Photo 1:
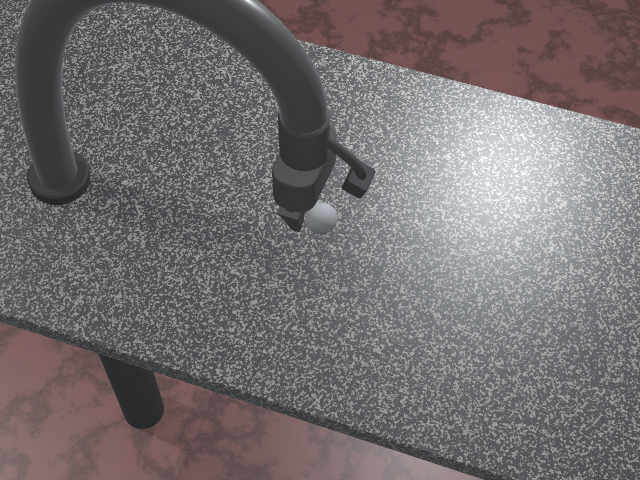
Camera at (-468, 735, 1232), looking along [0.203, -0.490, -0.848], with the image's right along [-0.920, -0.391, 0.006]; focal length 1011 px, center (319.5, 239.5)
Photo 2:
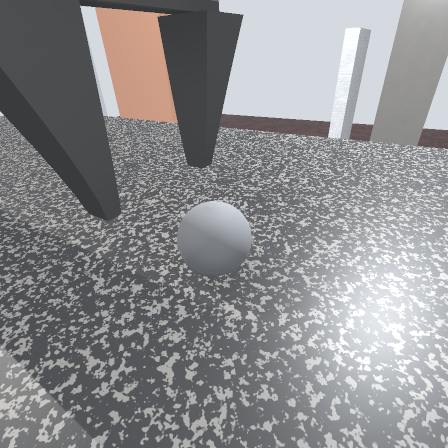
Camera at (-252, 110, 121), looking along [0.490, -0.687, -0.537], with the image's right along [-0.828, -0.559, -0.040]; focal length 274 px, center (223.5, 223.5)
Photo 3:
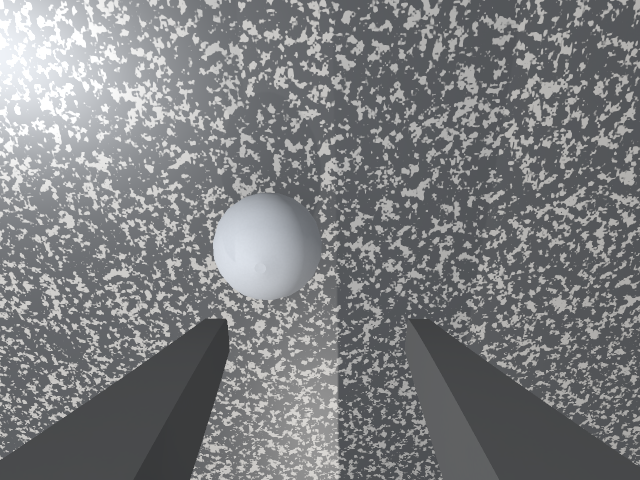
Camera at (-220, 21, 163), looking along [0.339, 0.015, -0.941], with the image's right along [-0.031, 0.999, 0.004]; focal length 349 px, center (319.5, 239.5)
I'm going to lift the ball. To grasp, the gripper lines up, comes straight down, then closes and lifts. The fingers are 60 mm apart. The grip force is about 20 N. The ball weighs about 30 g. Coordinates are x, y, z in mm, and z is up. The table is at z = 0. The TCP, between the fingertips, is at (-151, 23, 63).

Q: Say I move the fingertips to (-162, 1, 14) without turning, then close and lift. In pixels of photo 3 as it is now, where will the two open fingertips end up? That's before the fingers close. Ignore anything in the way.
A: (205, 248) and (336, 248)

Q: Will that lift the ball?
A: Yes

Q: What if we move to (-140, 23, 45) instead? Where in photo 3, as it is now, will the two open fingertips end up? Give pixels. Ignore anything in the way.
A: (241, 329) and (392, 329)

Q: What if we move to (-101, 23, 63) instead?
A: (235, 443) and (391, 443)
